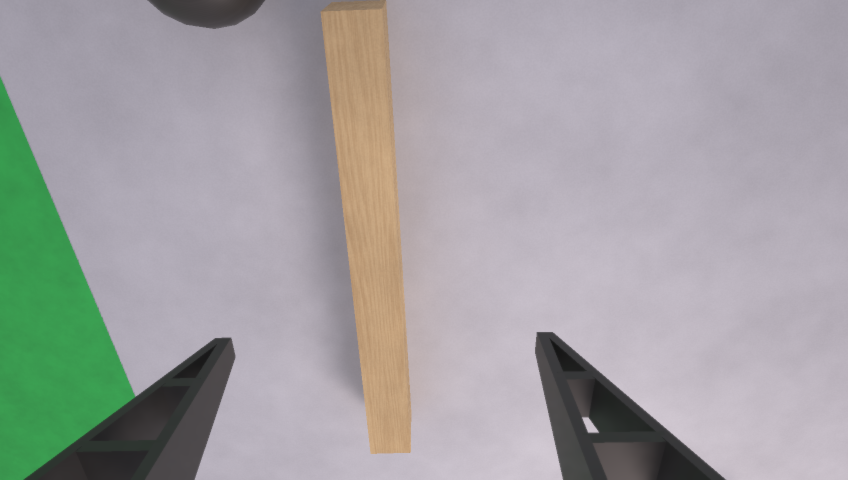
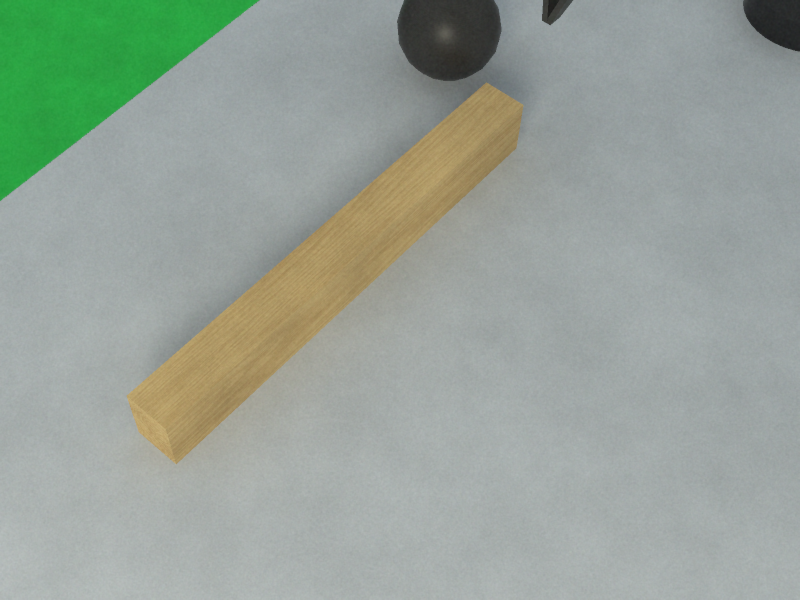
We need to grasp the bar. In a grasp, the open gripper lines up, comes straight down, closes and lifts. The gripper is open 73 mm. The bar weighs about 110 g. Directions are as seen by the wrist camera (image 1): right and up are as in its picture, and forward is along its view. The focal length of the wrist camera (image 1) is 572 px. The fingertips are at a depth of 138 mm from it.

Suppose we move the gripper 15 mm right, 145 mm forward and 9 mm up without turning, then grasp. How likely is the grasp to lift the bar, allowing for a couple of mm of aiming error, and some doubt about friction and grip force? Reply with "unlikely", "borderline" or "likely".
unlikely

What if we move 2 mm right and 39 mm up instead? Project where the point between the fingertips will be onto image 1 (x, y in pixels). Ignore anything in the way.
(392, 182)

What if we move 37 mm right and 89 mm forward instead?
(494, 303)
